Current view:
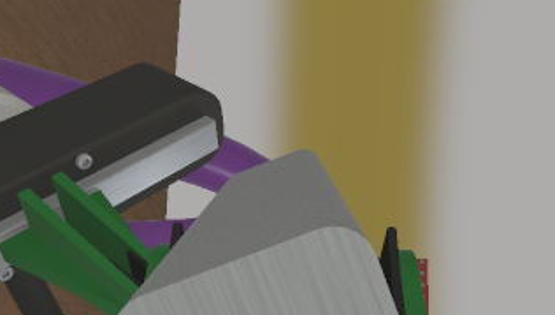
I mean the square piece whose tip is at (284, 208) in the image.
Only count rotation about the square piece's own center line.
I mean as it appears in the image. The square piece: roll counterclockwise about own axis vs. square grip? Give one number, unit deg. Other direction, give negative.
22
